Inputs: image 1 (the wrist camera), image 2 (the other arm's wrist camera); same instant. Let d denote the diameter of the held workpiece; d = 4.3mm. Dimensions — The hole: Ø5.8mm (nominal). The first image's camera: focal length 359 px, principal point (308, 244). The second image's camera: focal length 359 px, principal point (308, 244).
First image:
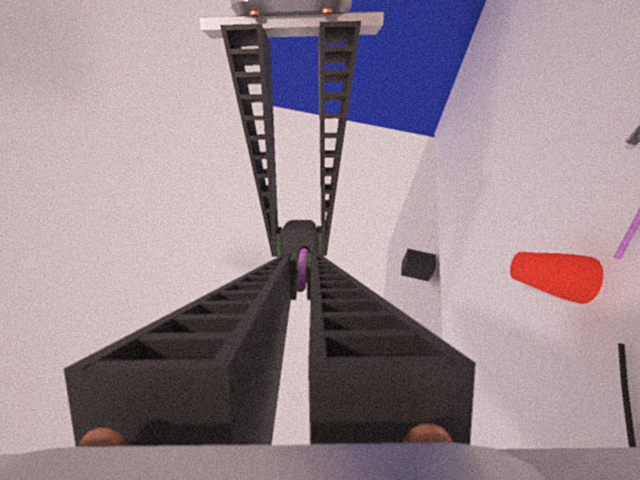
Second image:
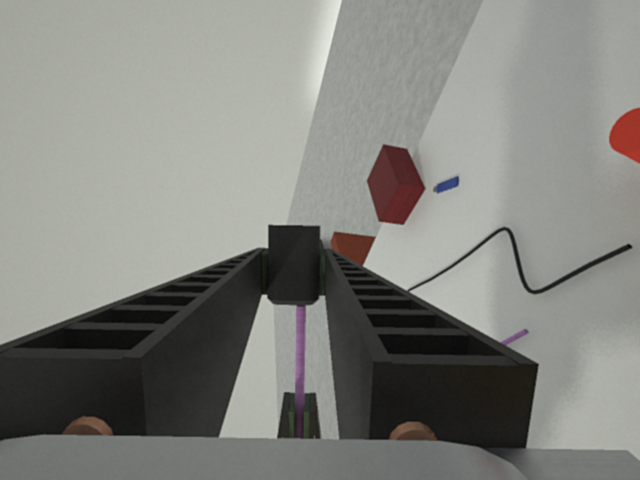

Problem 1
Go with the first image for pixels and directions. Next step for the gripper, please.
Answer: It's lined up and straight, so guide it straight in.

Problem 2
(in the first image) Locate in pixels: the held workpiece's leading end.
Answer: (304, 252)

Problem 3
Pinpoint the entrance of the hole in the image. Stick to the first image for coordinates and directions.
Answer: (304, 251)

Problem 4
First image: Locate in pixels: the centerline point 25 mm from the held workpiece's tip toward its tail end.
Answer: (303, 261)

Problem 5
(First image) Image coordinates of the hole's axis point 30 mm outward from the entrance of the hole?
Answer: (303, 262)

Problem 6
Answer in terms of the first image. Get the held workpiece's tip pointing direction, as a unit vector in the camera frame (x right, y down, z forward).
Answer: [0.01, -0.18, 0.98]

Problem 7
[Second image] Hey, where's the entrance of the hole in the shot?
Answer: (301, 299)

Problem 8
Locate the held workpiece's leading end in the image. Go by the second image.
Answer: (301, 306)

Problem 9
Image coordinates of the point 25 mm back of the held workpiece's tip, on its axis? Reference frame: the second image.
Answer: (300, 361)

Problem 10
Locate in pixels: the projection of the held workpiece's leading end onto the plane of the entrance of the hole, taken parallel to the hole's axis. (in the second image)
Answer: (301, 299)

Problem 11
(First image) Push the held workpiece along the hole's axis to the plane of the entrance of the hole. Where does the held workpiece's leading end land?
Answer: (304, 251)
